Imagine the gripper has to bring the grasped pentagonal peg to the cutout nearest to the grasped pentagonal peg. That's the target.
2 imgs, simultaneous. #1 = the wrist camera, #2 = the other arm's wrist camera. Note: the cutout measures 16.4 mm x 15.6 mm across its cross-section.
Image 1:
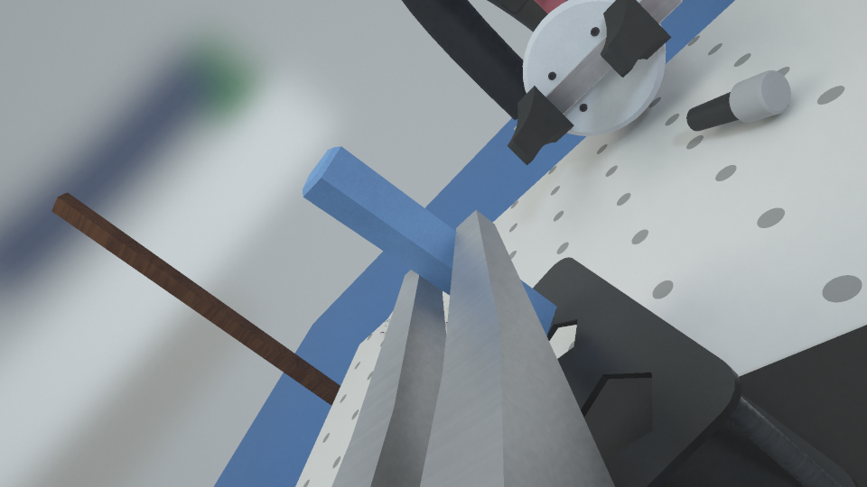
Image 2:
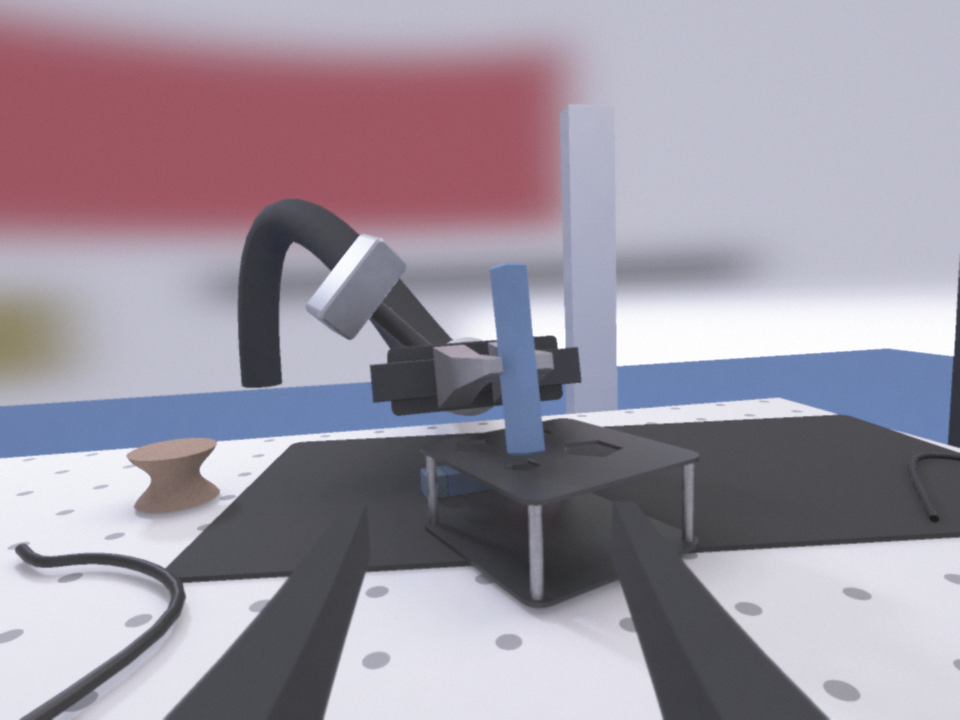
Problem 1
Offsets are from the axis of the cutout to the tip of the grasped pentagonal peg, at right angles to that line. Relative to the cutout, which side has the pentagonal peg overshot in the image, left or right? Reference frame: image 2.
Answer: Right
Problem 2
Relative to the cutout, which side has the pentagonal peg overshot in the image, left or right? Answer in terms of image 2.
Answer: Right
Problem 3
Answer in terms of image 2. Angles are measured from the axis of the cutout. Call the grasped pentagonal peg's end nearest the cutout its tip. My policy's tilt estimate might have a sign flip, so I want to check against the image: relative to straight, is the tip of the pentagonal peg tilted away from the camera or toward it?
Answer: The tip is tilted toward the camera.
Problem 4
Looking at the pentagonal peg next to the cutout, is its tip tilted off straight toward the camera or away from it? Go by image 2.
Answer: Its tip is tilted off toward the camera.
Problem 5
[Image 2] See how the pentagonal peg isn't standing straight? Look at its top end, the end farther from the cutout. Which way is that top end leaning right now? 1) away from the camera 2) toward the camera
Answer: 1
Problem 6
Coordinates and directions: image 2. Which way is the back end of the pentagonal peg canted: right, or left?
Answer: It's canted left.
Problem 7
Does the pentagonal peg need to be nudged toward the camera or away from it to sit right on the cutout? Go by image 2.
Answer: Away from it
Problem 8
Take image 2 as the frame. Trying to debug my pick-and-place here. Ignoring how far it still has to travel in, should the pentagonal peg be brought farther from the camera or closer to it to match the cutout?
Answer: Farther
